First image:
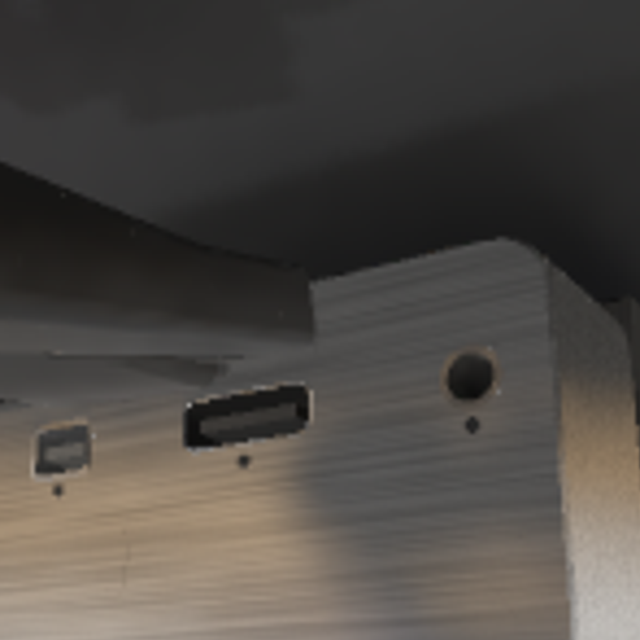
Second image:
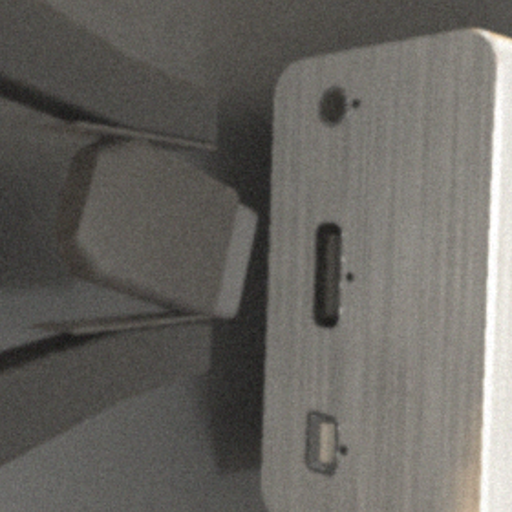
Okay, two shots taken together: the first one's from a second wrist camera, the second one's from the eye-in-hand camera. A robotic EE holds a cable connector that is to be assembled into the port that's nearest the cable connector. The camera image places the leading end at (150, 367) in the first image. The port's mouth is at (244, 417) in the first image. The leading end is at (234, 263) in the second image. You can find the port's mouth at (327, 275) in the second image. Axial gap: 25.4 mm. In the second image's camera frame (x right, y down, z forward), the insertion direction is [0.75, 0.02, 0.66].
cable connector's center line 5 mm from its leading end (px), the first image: (135, 363)
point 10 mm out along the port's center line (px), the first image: (204, 400)
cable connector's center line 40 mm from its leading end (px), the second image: (81, 195)
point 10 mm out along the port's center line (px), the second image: (293, 275)
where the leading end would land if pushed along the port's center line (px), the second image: (327, 263)
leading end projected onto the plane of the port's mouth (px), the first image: (258, 414)
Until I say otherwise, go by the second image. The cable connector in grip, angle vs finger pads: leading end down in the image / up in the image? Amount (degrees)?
down, 16°
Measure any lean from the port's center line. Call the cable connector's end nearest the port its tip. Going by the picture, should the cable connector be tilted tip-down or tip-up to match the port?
tip-up
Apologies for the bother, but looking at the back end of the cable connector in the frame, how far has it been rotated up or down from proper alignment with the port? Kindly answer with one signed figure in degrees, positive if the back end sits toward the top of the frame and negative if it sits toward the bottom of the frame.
+15°
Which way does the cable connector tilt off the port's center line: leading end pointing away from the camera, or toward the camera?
away
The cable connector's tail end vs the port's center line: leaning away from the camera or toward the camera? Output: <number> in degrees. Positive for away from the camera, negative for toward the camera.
-13
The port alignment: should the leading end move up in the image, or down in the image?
down
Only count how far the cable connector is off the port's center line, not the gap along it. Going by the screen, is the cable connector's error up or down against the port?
The error is up on the screen.
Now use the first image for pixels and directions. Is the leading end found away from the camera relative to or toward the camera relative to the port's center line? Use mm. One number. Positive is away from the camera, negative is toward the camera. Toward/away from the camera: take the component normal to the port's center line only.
-2.1
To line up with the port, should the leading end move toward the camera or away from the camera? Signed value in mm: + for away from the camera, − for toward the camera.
2.1
